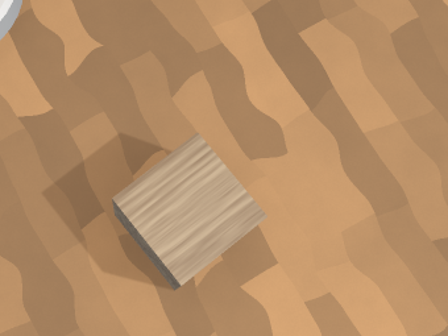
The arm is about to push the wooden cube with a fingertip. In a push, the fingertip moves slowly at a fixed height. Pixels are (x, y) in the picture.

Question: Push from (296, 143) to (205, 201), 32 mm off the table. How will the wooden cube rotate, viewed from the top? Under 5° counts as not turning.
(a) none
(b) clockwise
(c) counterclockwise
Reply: a

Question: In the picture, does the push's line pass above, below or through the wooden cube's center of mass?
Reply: Through it
